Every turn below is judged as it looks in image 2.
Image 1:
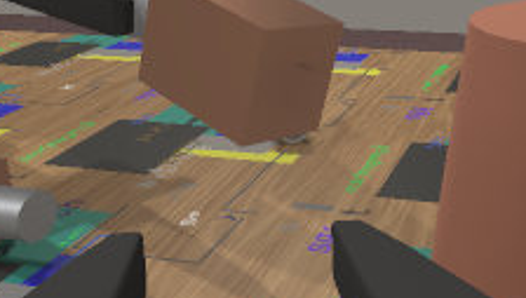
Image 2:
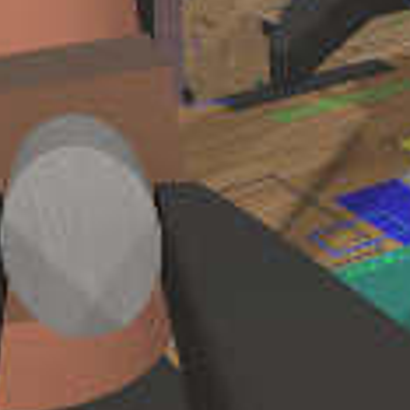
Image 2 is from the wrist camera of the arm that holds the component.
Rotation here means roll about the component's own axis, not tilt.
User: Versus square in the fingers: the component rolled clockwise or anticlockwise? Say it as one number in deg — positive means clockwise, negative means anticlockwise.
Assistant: -6.5
